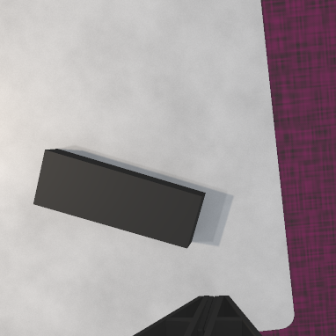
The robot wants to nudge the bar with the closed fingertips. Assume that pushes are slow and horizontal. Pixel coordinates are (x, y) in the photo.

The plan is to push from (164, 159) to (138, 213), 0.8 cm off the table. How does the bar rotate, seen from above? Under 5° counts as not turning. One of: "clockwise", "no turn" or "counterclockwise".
clockwise
